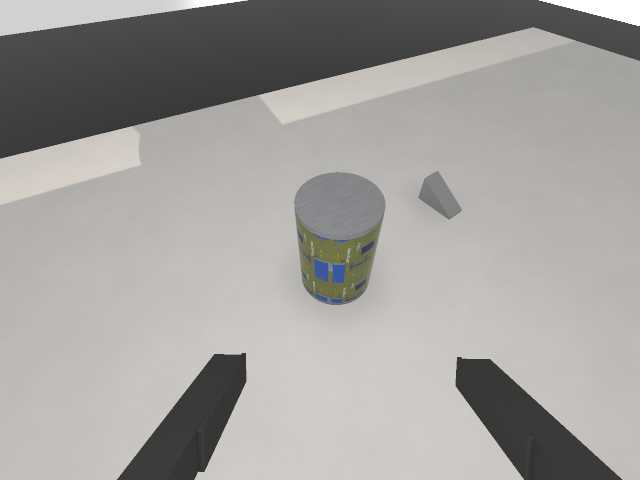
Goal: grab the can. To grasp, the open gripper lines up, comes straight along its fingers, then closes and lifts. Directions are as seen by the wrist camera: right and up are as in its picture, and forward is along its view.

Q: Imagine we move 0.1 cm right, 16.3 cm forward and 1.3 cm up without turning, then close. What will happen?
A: It slips out as the fingers close.

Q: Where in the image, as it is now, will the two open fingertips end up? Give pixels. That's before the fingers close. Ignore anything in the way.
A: (290, 278) and (377, 280)
